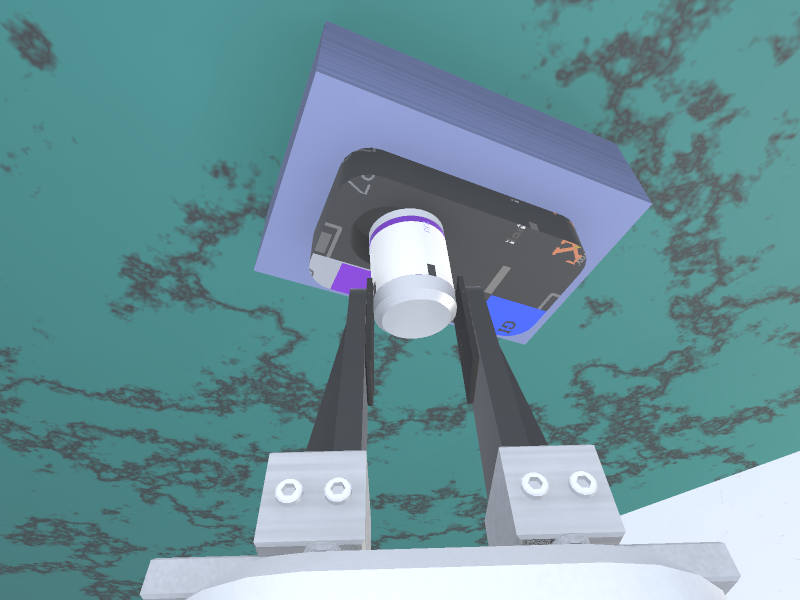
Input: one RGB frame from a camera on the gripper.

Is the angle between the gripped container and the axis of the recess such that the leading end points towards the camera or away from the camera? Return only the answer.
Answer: Towards

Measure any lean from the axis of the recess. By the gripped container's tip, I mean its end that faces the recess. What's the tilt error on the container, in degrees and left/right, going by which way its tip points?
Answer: 3° left

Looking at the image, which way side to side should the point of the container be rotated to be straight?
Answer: Right

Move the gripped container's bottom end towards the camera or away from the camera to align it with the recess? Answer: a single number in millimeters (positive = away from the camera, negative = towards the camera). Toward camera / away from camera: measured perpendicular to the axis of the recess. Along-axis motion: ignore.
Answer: 4

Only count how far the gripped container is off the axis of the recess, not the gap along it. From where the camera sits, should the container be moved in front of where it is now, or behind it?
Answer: behind
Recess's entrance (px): (388, 238)
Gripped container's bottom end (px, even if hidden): (405, 230)
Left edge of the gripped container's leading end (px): (375, 233)
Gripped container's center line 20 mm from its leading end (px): (411, 282)
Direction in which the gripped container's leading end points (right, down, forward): [-0.08, -0.80, 0.59]
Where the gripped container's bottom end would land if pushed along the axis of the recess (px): (405, 227)
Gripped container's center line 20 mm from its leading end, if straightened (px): (408, 275)
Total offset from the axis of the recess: 7 mm
